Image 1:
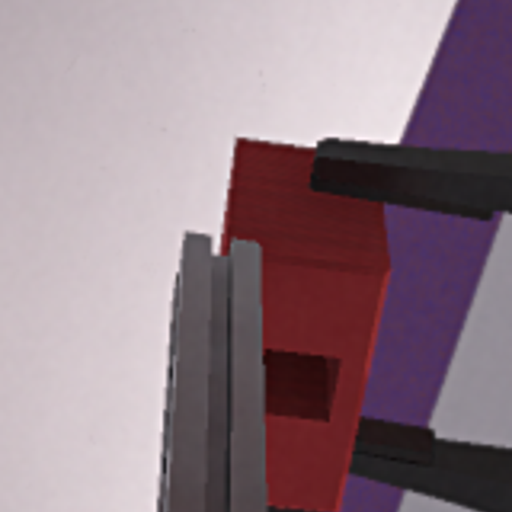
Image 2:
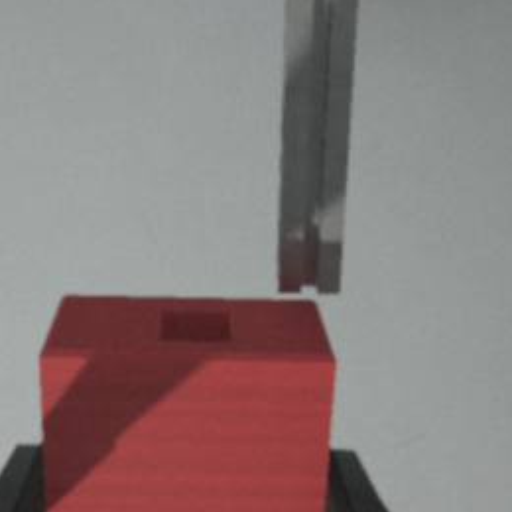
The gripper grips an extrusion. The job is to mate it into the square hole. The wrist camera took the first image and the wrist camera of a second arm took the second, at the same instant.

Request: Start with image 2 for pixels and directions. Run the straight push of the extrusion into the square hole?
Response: Not yet. Swing the extrusion's rear end 2° away from the viewer, pivoting on its leading end. Turn it 3° anticlockwise, as seen from its rear end. Shift the extrusion 17.4 mm to the left and 15.3 mm toward the viewer. Then slide it straight in.

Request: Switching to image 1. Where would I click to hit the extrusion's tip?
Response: (215,268)

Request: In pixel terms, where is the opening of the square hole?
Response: (297,385)

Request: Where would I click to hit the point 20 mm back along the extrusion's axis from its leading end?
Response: (213,354)

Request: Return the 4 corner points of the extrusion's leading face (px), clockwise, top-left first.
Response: (185,230), (259,243), (245,305), (172,294)

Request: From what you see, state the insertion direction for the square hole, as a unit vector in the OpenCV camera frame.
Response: [-0.01, -0.48, 0.88]

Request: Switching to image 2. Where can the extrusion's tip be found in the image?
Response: (307,281)

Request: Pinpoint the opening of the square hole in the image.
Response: (196,326)

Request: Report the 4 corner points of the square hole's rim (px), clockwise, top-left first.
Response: (161,311), (230,312), (233,342), (159,340)

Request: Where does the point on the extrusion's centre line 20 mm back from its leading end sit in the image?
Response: (312,165)

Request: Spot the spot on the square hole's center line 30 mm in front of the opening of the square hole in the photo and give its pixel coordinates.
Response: (201,131)

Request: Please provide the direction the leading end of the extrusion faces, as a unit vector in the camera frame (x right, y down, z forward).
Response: [0.00, 0.92, 0.39]

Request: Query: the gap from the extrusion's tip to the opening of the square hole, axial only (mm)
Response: 2.4 mm

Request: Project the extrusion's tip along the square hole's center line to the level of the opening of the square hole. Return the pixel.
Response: (306,295)

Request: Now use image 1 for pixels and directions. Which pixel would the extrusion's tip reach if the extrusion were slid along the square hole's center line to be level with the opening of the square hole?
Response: (216,260)

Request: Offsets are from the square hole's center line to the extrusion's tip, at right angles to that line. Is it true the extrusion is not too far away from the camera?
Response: Yes

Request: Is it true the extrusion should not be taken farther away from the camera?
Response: No
